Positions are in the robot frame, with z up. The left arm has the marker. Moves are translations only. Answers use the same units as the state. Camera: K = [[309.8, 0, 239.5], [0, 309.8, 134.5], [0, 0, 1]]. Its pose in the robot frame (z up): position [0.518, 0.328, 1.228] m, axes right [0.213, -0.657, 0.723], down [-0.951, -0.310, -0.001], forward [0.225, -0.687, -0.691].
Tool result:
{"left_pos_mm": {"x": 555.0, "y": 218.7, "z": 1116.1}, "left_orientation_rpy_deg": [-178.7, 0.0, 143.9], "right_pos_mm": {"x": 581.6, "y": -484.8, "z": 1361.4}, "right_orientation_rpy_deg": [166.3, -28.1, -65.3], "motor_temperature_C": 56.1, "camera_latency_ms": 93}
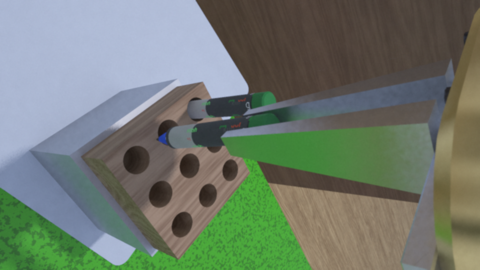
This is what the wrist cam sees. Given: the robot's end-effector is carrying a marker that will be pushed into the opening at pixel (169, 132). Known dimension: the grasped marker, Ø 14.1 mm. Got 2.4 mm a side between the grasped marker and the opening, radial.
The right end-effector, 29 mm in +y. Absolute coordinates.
{"x": 581.6, "y": -455.8, "z": 1361.4}
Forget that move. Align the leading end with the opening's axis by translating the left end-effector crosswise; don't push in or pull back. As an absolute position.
{"x": 562.7, "y": 210.6, "z": 1116.1}
